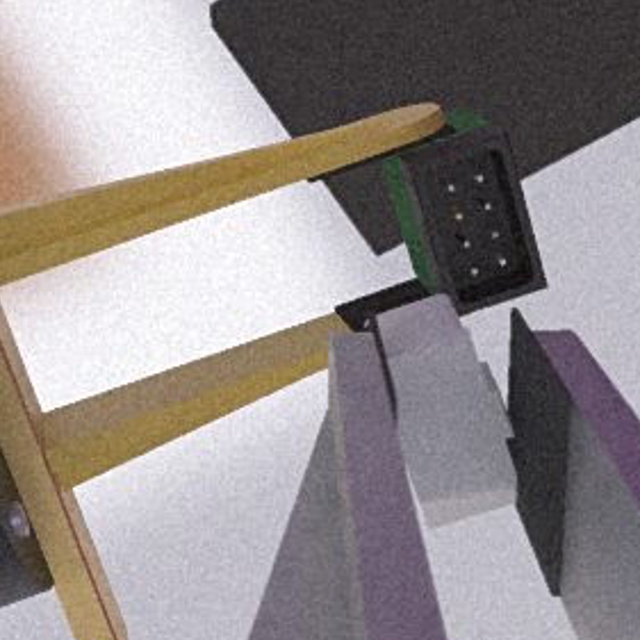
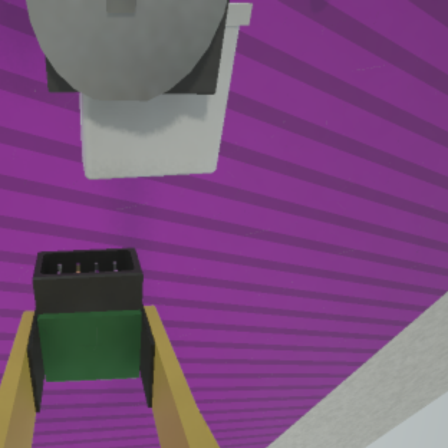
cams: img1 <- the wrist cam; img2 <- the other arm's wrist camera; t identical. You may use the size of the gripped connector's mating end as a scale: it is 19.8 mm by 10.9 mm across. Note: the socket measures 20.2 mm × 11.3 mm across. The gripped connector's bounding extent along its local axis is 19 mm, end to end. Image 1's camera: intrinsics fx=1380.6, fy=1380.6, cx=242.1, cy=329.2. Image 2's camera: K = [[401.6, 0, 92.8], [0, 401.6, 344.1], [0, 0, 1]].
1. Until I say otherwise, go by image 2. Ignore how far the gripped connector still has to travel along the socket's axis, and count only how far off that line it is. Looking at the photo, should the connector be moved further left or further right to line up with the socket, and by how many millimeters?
Further left, 11.0 mm

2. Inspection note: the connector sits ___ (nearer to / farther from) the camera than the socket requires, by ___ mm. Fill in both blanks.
Nearer to, 14.3 mm

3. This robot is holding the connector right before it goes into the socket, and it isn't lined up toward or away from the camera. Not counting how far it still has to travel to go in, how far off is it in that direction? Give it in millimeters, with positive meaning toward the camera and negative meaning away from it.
+14.3 mm

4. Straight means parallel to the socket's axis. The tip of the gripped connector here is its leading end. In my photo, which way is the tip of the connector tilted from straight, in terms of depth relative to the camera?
Away from the camera
